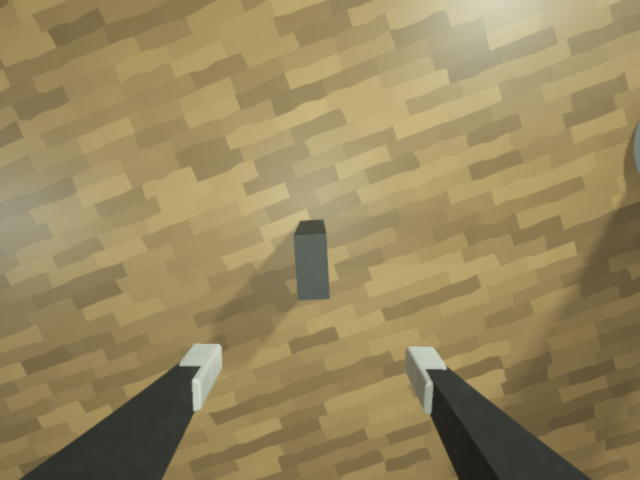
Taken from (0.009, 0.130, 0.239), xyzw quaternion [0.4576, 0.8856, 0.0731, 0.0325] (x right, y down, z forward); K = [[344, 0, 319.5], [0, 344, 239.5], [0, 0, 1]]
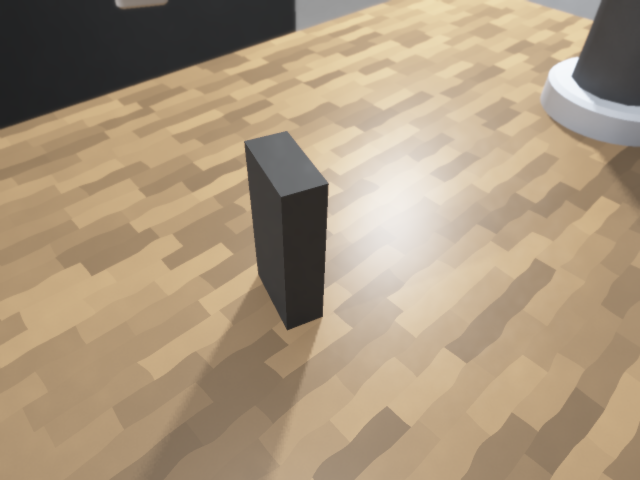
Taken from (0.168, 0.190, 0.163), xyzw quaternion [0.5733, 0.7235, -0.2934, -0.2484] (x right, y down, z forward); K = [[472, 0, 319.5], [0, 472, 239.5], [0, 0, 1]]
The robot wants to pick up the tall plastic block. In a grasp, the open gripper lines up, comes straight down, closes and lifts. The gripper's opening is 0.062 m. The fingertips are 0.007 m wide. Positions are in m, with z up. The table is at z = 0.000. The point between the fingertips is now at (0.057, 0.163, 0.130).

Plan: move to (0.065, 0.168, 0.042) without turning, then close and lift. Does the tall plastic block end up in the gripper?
No.
